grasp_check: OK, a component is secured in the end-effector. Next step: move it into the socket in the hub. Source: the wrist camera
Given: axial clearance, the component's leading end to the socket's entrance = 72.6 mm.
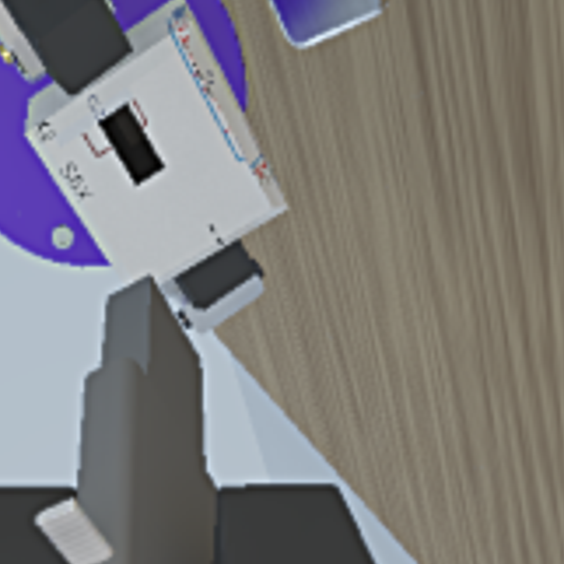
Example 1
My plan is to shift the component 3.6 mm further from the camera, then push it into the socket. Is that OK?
Not yet. Tilt the component's tail end 4 degrees to the right and 3 degrees nearer to the camera, pivoting on its tip. Then make that move, and slide it straight in.
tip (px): (155, 325)
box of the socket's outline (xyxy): [96, 101, 166, 187]
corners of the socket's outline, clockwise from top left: (96, 122), (127, 101), (166, 167), (136, 187)
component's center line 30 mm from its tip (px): (151, 496)
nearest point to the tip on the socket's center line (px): (156, 355)
